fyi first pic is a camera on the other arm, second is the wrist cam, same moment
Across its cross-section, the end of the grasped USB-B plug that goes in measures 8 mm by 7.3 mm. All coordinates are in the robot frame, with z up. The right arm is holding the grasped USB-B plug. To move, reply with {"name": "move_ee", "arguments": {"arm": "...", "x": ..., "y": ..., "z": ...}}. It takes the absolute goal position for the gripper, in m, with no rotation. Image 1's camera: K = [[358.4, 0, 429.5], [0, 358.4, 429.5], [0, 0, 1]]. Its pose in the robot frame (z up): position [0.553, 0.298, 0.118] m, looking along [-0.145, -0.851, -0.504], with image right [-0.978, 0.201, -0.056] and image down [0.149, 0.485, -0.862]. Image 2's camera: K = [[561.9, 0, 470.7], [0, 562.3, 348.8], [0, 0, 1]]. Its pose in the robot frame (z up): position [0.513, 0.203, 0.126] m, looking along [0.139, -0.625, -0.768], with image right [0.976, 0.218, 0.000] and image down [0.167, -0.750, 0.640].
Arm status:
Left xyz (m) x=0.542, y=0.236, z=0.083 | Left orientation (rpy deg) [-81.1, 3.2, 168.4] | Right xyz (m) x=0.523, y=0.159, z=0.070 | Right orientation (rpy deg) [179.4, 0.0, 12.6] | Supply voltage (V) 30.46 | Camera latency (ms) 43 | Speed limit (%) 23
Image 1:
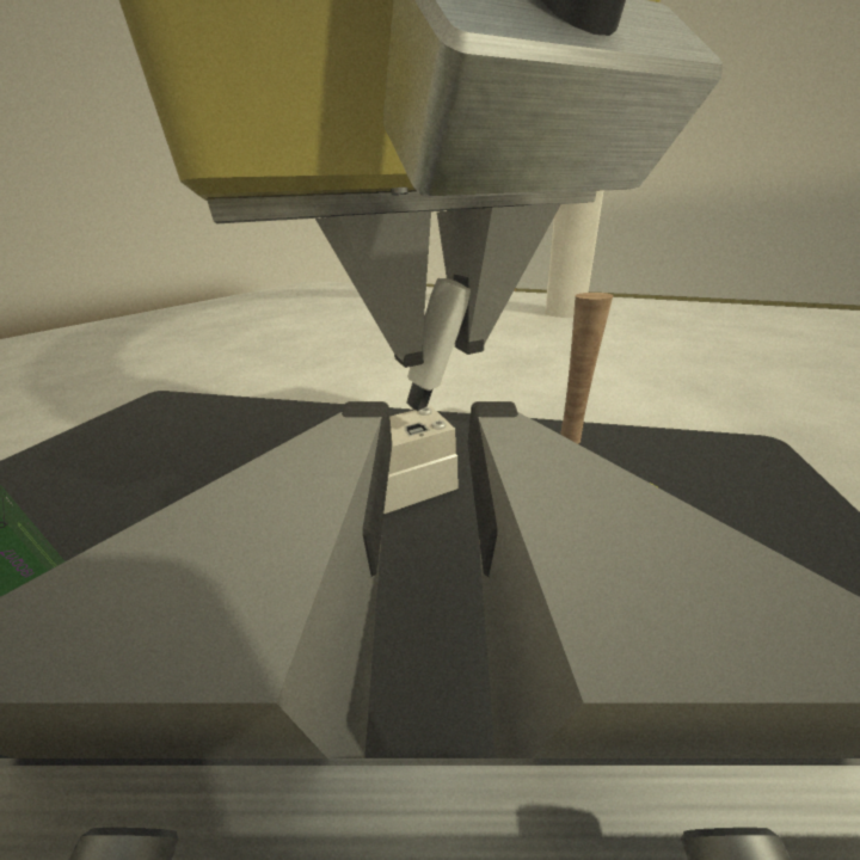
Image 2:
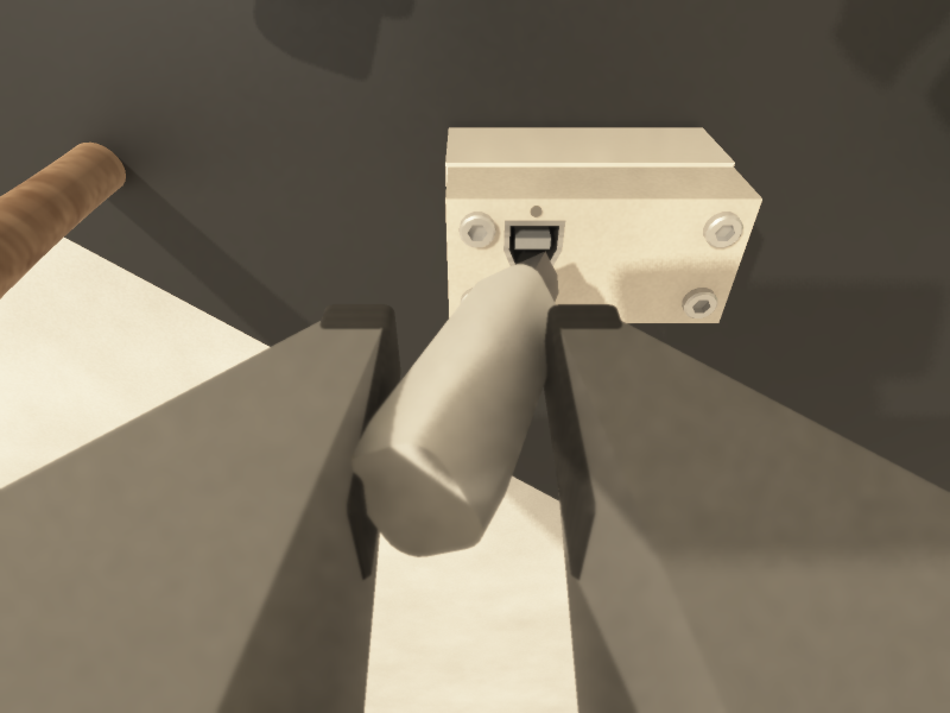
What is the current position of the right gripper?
x=0.523, y=0.159, z=0.070
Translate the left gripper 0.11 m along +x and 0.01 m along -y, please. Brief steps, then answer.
Now at x=0.542, y=0.236, z=0.083
Move by x=0.110, y=-0.010, z=0.000
x: 0.542 + 0.110 = 0.652
y: 0.236 - 0.010 = 0.226
z: 0.083 + 0.000 = 0.083
Answer: {"name": "move_ee", "arguments": {"arm": "left", "x": 0.652, "y": 0.226, "z": 0.083}}
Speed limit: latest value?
23%
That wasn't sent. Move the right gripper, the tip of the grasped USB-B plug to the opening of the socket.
{"name": "move_ee", "arguments": {"arm": "right", "x": 0.524, "y": 0.159, "z": 0.058}}
